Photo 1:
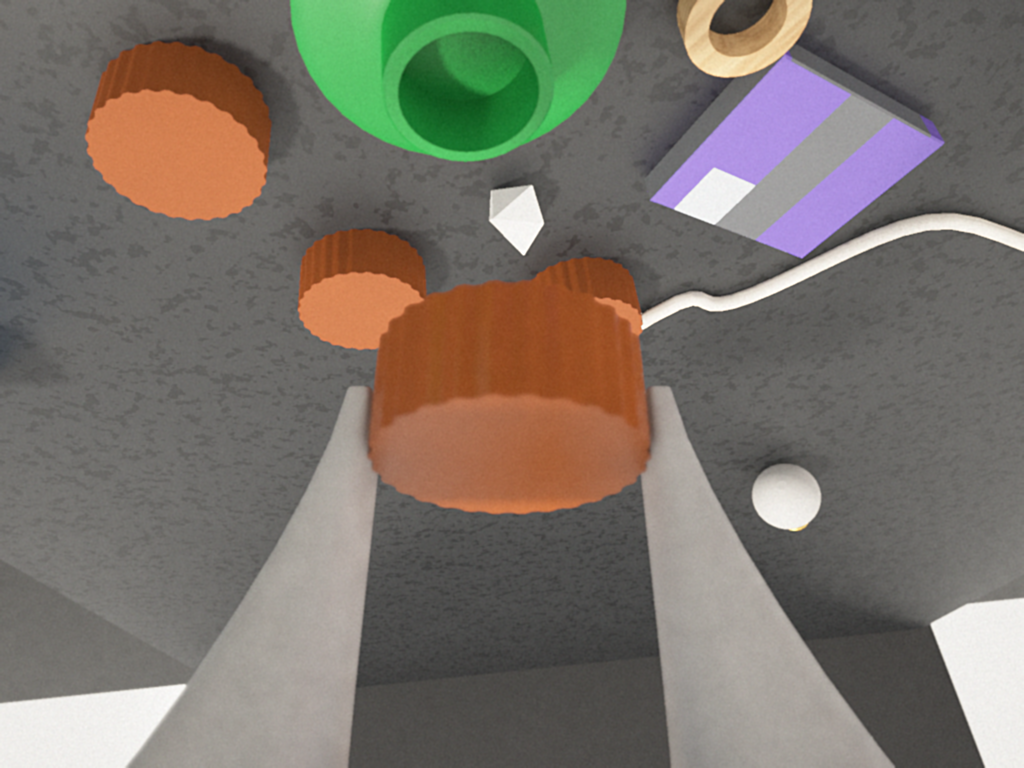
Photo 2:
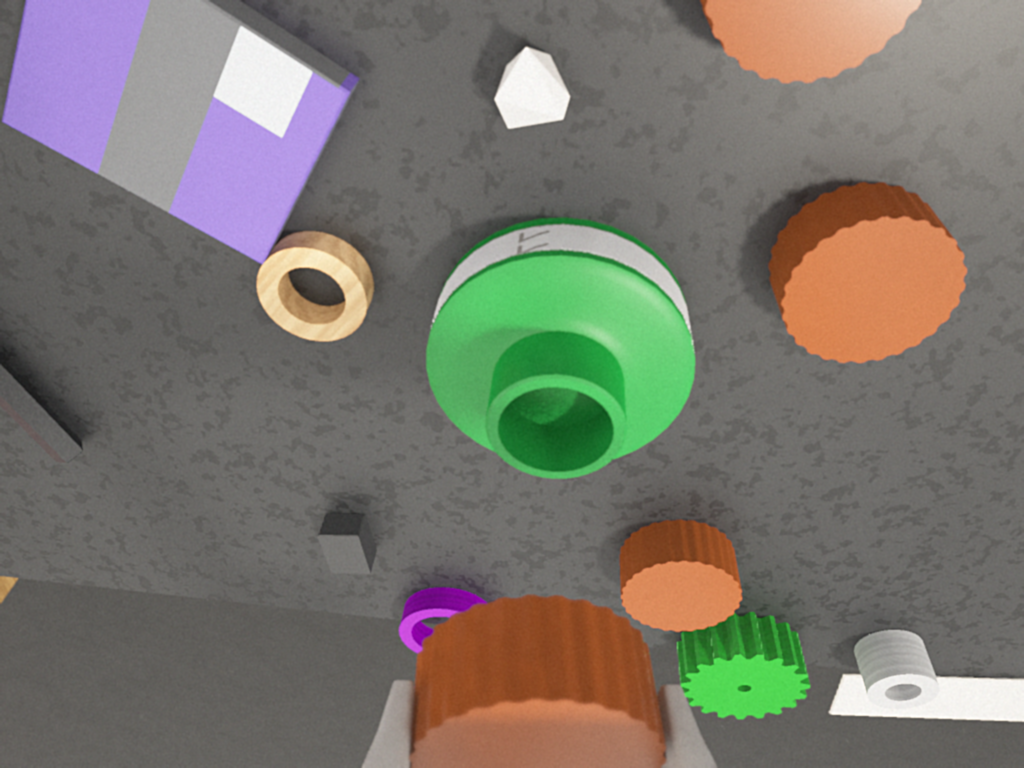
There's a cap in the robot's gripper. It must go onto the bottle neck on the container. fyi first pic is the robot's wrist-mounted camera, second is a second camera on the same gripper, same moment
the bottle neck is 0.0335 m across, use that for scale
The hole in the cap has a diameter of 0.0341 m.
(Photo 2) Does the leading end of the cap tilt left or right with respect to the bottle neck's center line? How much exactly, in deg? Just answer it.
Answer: Left, 6°

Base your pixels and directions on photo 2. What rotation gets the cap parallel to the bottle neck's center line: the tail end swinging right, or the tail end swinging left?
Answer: Left

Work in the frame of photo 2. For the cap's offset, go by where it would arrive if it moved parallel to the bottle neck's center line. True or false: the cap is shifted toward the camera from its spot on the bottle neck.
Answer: True

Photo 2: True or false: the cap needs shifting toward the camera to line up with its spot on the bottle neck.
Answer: False

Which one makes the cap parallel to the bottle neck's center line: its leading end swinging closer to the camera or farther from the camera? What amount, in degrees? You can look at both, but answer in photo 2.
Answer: Closer, 1°
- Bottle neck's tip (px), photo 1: (469, 96)
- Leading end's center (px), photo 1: (509, 360)
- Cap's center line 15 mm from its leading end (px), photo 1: (509, 449)
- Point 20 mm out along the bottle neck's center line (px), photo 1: (477, 168)
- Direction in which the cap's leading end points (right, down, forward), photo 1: [0.00, -0.86, 0.50]
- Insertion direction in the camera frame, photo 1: [-0.10, -0.85, 0.52]
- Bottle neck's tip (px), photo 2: (555, 431)
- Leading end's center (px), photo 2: (533, 664)
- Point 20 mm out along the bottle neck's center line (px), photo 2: (552, 495)
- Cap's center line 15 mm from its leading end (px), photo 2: (537, 751)
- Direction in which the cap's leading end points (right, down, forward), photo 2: [-0.02, -0.63, 0.78]
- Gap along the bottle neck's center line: 0.0607 m
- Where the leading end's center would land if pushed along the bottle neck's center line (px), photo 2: (548, 425)
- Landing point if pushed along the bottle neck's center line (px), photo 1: (479, 102)

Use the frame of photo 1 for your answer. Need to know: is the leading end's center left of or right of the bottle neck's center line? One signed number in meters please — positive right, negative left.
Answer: +0.0018
